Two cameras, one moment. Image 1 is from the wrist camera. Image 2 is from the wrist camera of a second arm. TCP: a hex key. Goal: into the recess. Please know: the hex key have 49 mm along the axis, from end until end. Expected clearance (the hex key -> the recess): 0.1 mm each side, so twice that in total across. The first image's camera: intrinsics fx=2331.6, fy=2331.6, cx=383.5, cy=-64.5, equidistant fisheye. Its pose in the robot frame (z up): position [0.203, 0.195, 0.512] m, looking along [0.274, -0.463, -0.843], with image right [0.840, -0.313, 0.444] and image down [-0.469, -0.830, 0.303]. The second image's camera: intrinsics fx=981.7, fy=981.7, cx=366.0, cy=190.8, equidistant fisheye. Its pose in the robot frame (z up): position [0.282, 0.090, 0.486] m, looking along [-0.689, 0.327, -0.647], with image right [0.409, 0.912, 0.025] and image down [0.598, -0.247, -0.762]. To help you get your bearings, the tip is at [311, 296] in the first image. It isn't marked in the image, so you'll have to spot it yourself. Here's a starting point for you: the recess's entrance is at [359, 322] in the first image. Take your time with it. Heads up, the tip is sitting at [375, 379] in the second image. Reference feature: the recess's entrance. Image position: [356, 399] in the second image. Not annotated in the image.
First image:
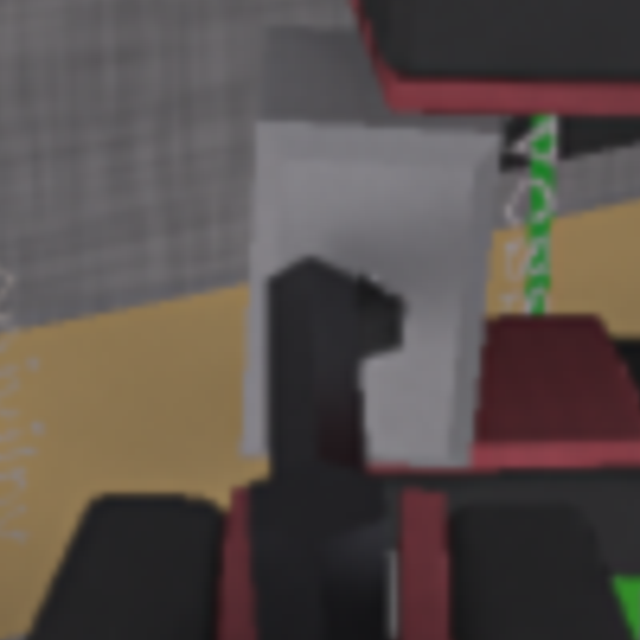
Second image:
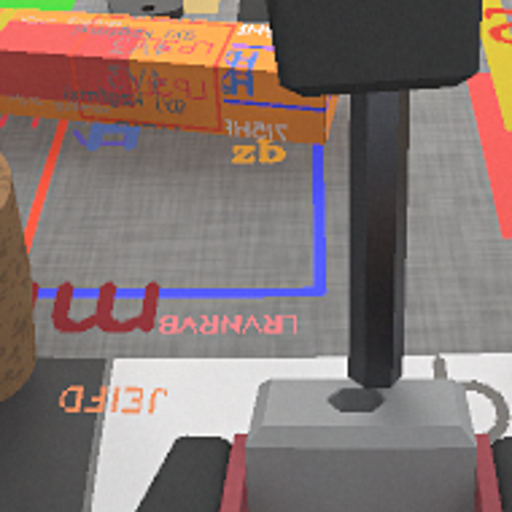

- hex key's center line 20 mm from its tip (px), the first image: [319, 486]
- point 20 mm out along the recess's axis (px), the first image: [360, 515]
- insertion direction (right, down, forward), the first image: [-0.01, -0.33, 0.94]
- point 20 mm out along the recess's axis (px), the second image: [355, 208]
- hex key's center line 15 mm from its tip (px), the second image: [377, 242]
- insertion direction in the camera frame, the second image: [0.00, 0.97, 0.25]
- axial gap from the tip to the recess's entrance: 0.9 mm
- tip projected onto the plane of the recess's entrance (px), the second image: [375, 387]
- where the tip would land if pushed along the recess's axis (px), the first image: [311, 288]

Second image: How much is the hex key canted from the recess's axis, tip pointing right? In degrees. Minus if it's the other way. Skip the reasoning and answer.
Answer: -1

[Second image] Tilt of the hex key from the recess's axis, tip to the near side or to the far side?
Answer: far side

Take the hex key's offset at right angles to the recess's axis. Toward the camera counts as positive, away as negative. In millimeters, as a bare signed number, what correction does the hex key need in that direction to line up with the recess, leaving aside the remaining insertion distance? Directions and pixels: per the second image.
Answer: 2.9
